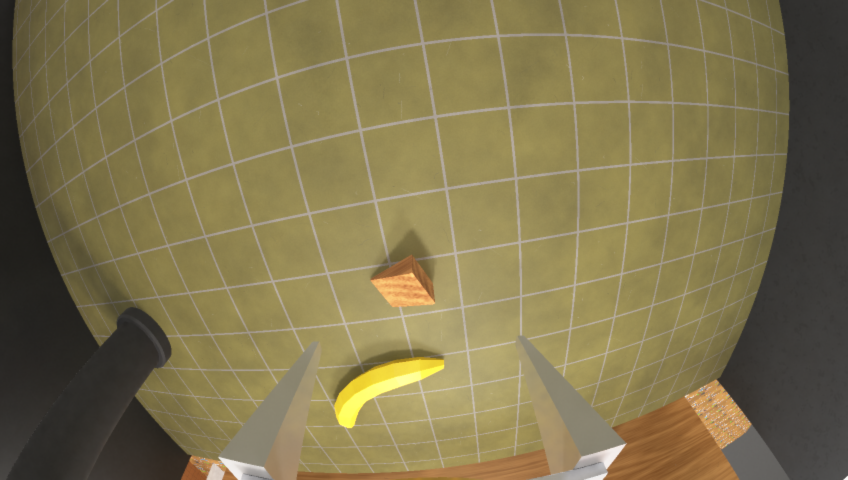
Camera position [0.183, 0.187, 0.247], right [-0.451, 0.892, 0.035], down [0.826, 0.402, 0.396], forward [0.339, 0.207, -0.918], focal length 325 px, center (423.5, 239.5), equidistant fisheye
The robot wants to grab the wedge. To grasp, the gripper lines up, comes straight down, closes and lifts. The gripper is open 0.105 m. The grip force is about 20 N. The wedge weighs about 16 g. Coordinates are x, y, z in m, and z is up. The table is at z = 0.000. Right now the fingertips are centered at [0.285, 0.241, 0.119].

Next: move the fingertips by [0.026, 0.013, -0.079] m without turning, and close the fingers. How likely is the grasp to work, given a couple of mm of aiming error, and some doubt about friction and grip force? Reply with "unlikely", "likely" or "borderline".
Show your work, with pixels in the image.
Open fingertips: [349, 307] and [483, 303]
Their height above the table: 0.040 m
Way in: clear.
Between the pads: nothing. They close 0.009 m short of it.
Answer: unlikely

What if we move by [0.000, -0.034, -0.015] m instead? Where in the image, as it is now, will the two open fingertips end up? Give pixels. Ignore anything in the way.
[272, 305] and [459, 303]

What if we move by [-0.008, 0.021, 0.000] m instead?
[361, 349] and [552, 339]

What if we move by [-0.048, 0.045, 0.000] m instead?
[436, 312] and [620, 297]

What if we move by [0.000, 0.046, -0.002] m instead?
[398, 371] and [571, 356]

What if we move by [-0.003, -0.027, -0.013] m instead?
[282, 307] and [472, 305]

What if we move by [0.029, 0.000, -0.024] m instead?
[316, 349] and [479, 347]

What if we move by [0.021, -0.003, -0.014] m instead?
[312, 350] and [485, 348]

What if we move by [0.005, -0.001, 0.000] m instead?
[317, 351] and [509, 346]
